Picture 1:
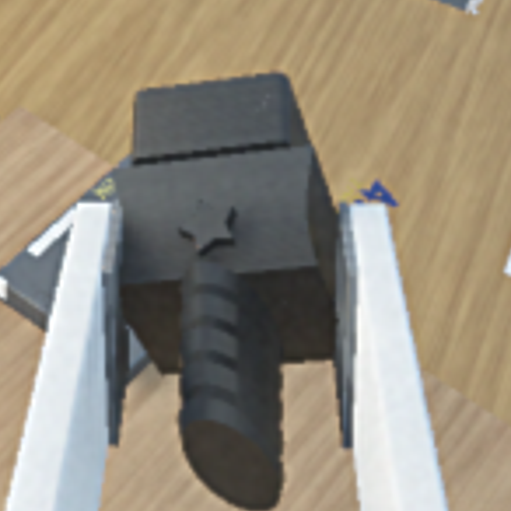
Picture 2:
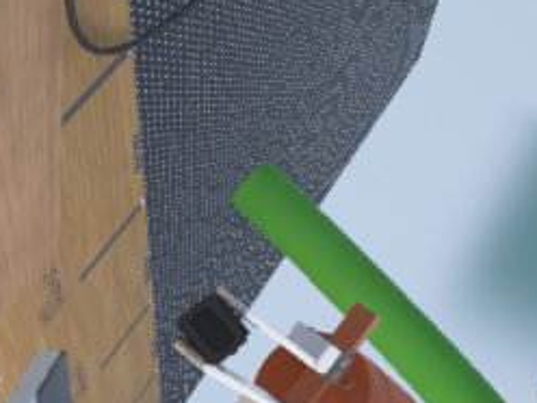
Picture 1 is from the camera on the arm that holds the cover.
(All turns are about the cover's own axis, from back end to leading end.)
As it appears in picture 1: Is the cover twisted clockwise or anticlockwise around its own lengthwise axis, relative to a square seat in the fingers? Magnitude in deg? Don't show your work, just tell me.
anticlockwise, 13°
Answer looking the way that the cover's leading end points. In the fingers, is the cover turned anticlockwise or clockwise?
anticlockwise
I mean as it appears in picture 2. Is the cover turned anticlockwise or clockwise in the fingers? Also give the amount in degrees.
clockwise, 13°
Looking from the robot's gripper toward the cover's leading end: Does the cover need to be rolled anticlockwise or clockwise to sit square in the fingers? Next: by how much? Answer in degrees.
clockwise, 13°
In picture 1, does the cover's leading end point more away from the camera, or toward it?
away
